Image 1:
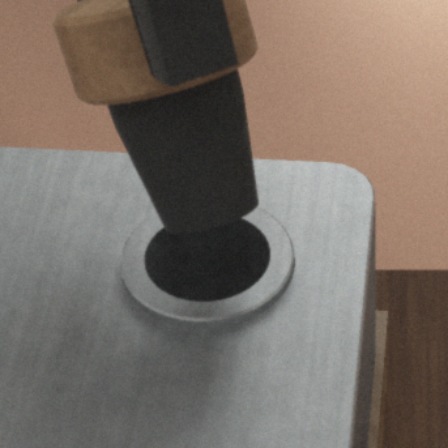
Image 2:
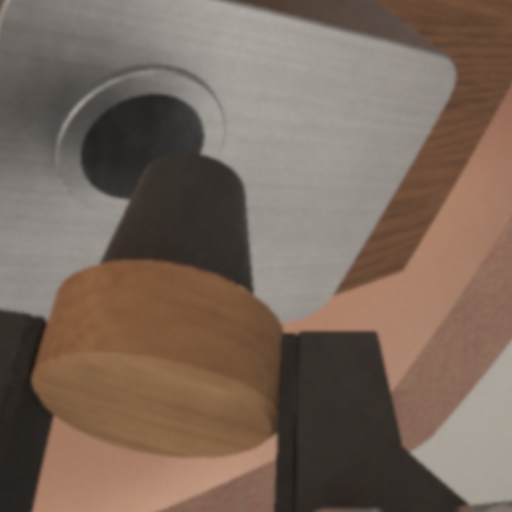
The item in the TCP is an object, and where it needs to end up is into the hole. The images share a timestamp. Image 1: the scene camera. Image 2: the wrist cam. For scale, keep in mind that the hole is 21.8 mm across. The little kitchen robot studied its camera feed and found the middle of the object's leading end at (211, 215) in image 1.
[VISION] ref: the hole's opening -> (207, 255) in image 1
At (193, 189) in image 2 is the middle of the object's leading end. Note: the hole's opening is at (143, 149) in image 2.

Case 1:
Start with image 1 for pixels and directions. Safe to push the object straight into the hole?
No. Tilt the object's rear end 10° to the right and 28° nearer to the camera, pivoting on its tip. Shift the object 1.5 mm to the left and 3.8 mm further from the camera. Then guide it straight in.
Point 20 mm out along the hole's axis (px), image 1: (197, 169)
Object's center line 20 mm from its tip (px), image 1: (176, 98)
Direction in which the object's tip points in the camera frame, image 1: [0.23, 0.89, 0.38]
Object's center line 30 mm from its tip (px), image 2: (161, 365)
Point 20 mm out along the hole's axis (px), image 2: (184, 230)
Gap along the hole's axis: 13.1 mm
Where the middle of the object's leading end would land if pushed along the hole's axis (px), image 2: (166, 140)
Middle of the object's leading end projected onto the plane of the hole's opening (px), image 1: (218, 270)
